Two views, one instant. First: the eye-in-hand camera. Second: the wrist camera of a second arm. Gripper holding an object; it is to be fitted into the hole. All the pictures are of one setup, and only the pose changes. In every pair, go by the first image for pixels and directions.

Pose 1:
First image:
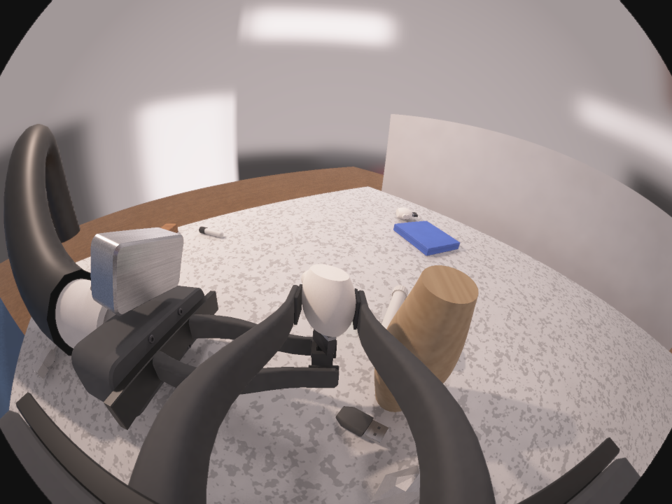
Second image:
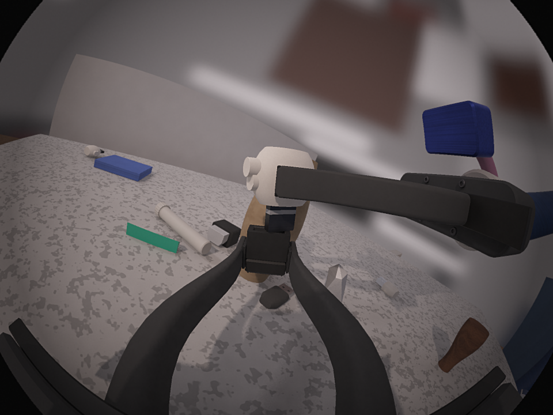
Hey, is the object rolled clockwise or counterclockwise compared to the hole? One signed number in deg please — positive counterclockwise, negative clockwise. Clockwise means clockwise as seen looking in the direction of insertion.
29
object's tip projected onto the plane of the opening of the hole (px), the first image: (323, 347)
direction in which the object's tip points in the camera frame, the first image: [-0.08, 0.97, 0.23]
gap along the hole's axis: 0.3 mm

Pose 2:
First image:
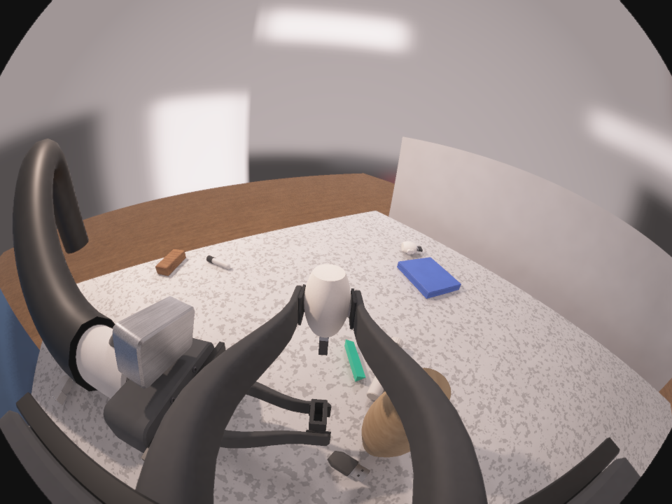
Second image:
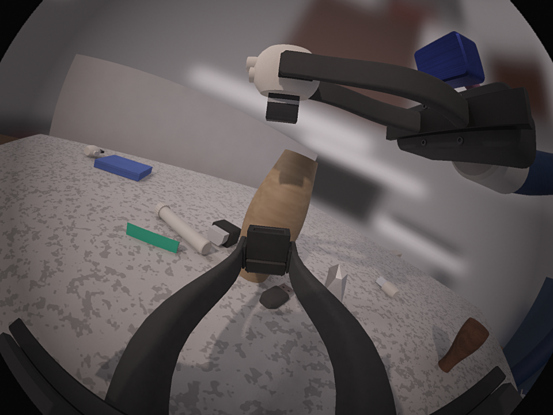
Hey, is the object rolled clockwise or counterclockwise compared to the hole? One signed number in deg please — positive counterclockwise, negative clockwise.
0
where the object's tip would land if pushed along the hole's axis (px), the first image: (318, 411)
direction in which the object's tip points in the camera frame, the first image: [-0.08, 0.97, 0.23]
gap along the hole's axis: 53.0 mm
